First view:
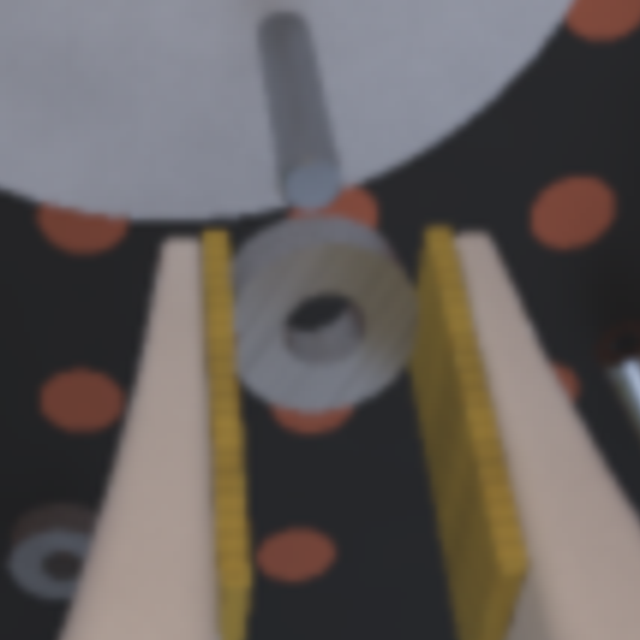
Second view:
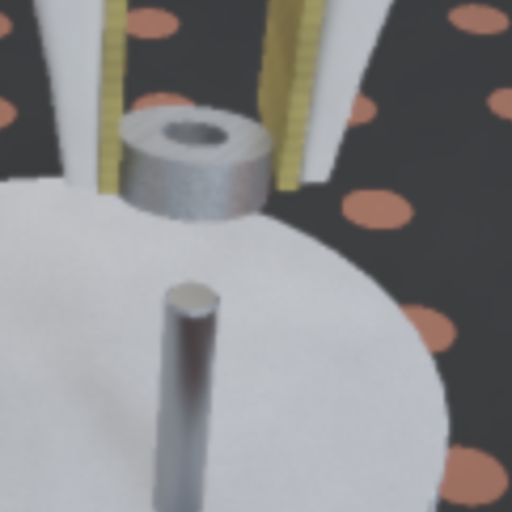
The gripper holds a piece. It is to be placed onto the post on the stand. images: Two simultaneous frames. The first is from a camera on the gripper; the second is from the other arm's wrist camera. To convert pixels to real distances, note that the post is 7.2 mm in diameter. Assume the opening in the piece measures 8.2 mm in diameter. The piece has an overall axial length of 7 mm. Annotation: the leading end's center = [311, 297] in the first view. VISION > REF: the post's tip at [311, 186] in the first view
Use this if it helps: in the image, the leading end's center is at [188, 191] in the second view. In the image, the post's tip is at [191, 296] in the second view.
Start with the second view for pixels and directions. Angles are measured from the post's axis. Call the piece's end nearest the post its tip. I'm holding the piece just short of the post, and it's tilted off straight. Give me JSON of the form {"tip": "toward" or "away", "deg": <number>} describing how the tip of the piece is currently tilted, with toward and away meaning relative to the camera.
{"tip": "toward", "deg": 11}

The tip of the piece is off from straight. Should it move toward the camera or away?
away

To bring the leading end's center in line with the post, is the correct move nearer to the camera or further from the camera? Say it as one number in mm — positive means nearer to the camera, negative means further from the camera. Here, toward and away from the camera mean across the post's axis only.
-2.5

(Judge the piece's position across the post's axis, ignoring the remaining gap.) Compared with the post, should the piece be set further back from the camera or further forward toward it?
Further back
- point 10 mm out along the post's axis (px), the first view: [320, 237]
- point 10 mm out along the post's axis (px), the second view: [196, 232]
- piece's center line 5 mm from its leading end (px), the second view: [193, 153]
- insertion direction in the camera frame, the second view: [-0.02, 0.78, 0.63]
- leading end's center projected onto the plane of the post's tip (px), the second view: [181, 307]
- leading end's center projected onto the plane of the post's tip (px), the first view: [296, 203]
